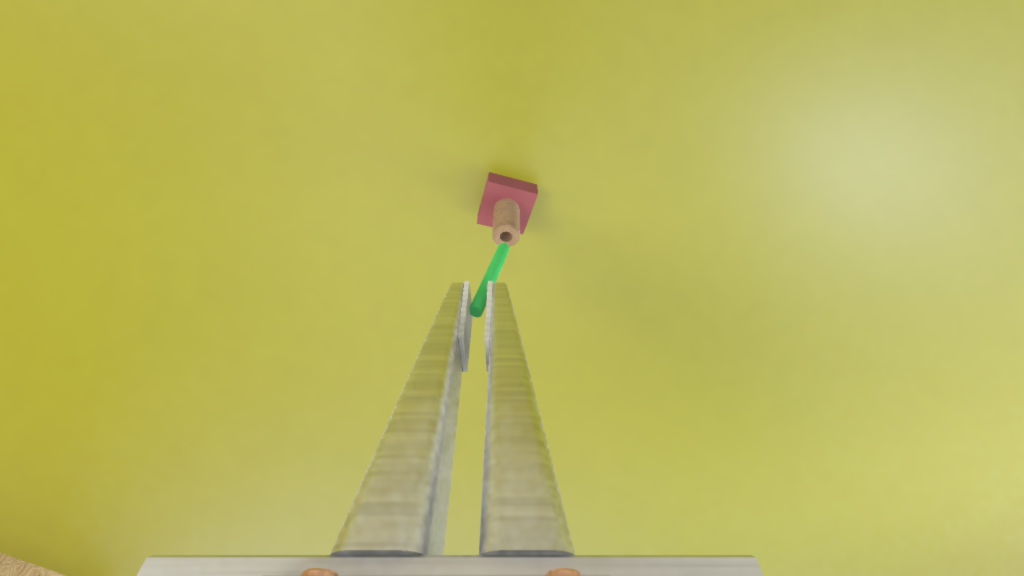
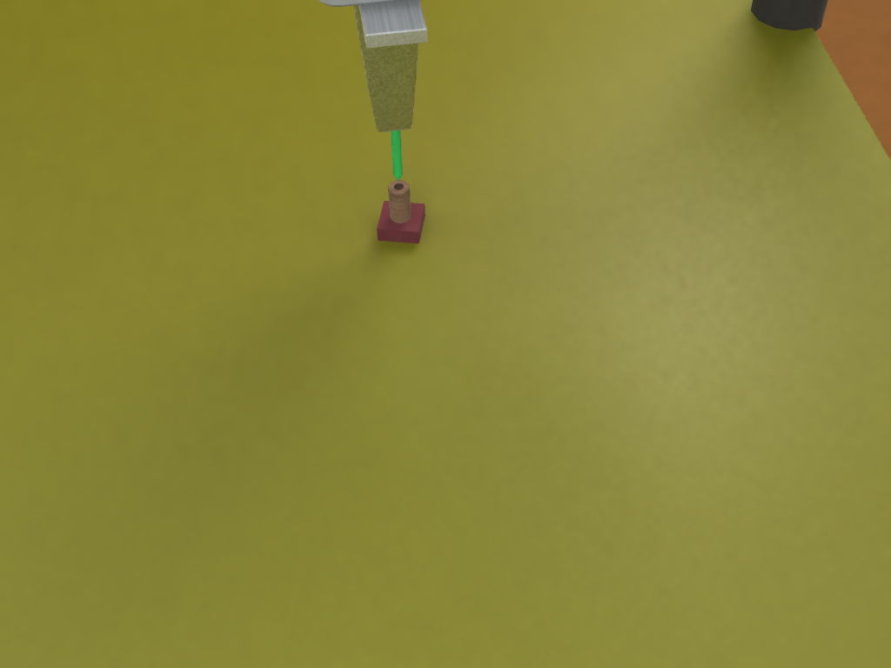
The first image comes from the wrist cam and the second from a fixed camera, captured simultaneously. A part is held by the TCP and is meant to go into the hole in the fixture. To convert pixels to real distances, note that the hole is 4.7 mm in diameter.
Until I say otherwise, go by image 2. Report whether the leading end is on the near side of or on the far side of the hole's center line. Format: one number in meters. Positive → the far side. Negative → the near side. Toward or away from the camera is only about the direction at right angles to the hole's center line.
0.0001

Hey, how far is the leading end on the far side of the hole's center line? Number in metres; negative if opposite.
0.0001
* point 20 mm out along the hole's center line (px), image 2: (396, 152)
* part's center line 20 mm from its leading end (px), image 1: (490, 278)
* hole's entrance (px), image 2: (398, 186)

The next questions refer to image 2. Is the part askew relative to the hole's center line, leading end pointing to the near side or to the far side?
near side
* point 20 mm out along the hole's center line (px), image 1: (505, 272)
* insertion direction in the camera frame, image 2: [0.02, 0.67, 0.75]
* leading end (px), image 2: (398, 179)
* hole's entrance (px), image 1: (506, 236)
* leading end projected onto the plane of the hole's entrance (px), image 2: (398, 186)
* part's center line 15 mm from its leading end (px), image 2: (396, 149)
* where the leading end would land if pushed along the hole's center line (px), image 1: (505, 236)
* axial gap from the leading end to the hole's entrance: 0.0042 m
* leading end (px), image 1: (505, 243)

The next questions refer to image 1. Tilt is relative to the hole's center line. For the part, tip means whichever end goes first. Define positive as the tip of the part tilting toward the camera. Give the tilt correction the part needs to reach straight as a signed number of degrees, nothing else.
2
